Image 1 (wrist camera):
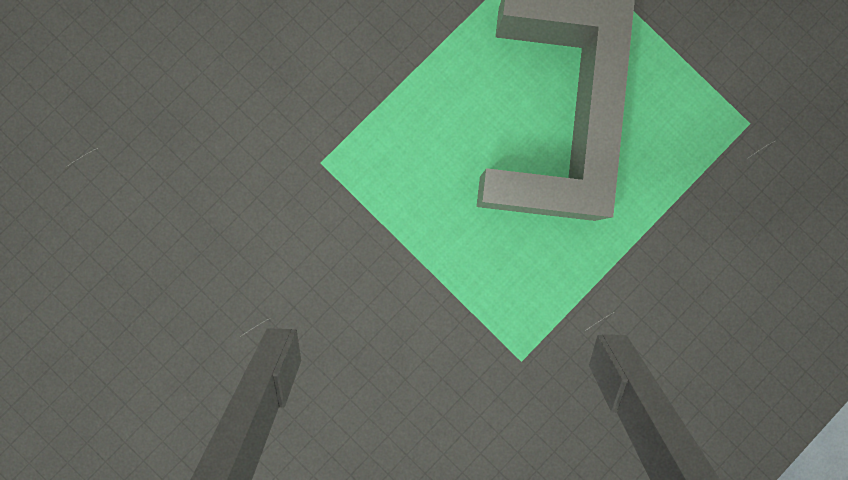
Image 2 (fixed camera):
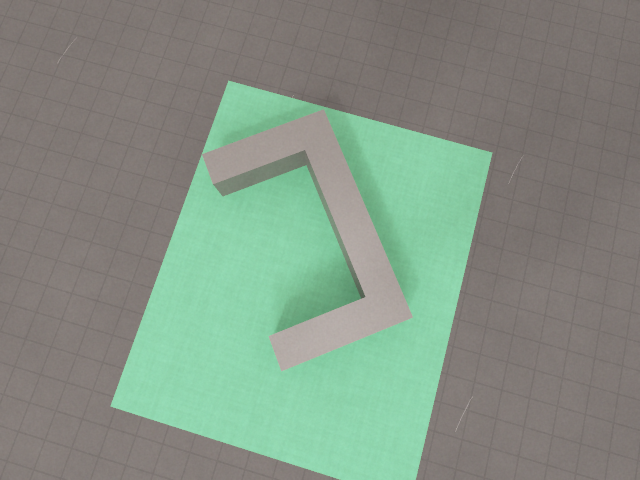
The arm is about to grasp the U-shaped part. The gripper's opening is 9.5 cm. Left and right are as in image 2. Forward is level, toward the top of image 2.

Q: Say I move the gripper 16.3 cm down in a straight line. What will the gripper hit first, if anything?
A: Nothing
